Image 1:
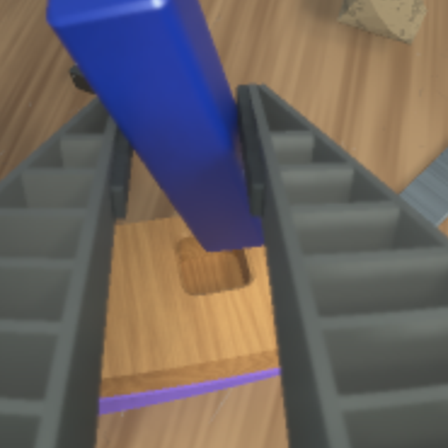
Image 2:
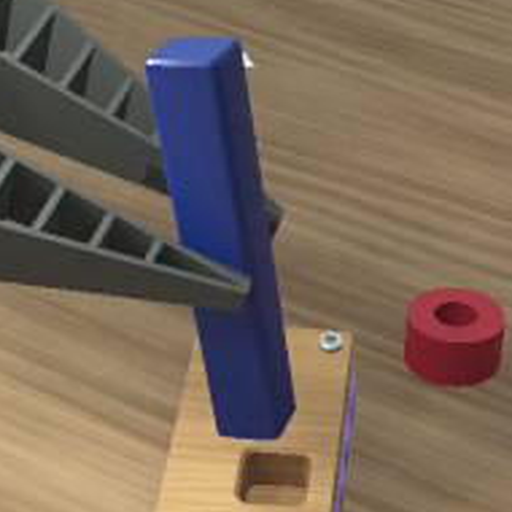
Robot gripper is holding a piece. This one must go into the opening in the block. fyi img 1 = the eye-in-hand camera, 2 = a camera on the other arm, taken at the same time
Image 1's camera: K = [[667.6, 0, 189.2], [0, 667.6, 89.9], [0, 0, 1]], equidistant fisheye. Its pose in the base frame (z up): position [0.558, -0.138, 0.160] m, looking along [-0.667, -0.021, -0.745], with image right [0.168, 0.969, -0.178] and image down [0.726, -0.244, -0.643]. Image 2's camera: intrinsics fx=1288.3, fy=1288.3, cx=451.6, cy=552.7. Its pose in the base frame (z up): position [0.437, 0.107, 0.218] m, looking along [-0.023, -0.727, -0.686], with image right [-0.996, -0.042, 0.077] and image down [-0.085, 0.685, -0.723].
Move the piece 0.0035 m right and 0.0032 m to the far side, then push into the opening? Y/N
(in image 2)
No. Tilt the piece's rear end 5° right and 16° to the near side, pivoting on its leading end. Twist it 10° counterclockwise, as seen from its rear end. Then make that move, and slide it straight in.
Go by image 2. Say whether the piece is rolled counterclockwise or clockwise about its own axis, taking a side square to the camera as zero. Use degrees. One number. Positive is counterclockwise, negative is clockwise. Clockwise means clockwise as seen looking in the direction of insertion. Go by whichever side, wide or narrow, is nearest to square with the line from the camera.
-24
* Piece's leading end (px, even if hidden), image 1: (234, 218)
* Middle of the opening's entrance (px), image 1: (213, 259)
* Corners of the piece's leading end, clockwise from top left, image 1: (203, 194), (262, 186), (267, 243), (205, 250)
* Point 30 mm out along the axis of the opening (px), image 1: (216, 197)
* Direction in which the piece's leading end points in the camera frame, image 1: [0.23, 0.52, 0.82]
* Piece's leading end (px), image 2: (257, 423)
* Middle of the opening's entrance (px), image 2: (275, 476)
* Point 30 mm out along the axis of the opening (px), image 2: (270, 395)
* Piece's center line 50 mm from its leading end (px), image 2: (223, 227)
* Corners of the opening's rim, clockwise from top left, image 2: (246, 447), (312, 453), (305, 505), (236, 499)
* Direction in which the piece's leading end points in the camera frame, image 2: [0.05, 0.78, 0.62]
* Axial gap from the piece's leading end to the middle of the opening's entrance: 0.0242 m
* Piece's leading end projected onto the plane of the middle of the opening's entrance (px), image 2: (262, 486)
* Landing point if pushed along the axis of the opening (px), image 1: (230, 266)
